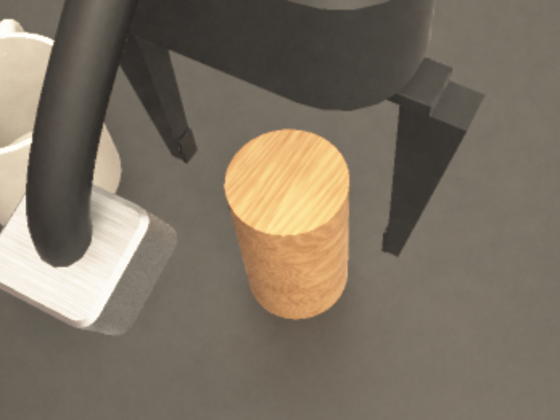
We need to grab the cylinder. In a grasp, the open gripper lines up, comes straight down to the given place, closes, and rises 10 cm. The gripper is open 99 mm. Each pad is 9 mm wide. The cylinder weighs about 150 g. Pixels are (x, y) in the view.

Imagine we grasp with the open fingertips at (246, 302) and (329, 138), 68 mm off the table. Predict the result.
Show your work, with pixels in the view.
Way in: clear.
The fingers overlap it by 33 mm from their tips.
Width at the pads: 56 mm
Once gripped, the pads press on it head-on.
Weight: about 150 g
Center of mass: (293, 231), 0 mm horizontally from the middle of where it's gripped
The pads can hold that.
Answer: It's held firmly, and lifts cleanly.
